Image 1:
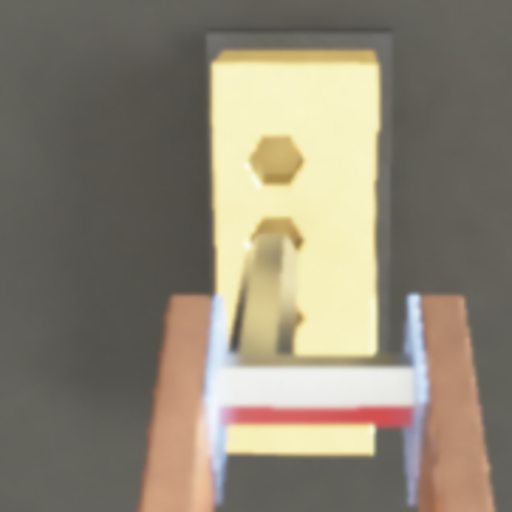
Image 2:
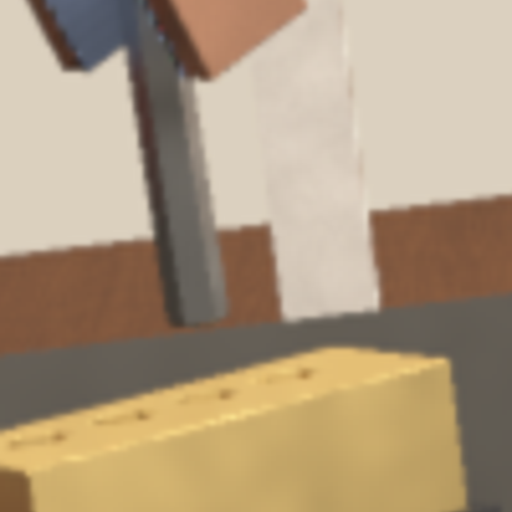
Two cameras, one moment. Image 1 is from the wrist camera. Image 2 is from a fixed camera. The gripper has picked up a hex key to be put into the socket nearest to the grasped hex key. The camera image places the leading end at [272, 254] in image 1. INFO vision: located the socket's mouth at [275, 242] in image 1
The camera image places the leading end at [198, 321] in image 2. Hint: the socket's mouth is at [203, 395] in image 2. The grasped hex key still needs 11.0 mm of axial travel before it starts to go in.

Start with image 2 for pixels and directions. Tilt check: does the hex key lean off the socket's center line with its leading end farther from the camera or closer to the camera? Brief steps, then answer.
If it were straight, the hex key would be seen about 81° from end-on
It's seen about 78° from end-on
Its back end leans 81 - 78 = 3° closer to the camera, so its leading end points farther from the camera
Answer: Farther

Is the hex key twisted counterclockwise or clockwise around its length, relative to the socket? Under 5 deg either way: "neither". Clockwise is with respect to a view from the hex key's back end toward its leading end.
neither

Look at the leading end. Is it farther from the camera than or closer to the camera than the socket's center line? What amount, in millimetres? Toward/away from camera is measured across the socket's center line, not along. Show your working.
Image 2: leading end at [198, 321], socket at [203, 395]
Image 1: leading end at [272, 254], socket at [275, 242]
Let g be the gap along the axis, d the offset away from image 2's camera, and s the offset to the right in image 2
s ≈ 0.7 mm
In image 2 it looks 10.9 mm out along the axis: 0.98 g + 0.18 d = 10.9
In image 1 it looks -0.2 mm across the axis (right is positive): -0.93 d + 0.38 s = -0.2
Solving: g = 11.0 mm, d = 0.5 mm
Answer: Farther, 0.5 mm
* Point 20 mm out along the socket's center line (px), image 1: [269, 274]
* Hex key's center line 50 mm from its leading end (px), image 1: [258, 373]
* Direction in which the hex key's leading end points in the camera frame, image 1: [0.00, -0.21, 0.98]
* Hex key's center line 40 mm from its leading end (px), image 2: [157, 54]
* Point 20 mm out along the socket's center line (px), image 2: [186, 262]
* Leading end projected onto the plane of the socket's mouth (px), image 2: [208, 394]
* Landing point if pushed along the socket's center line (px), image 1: [275, 238]
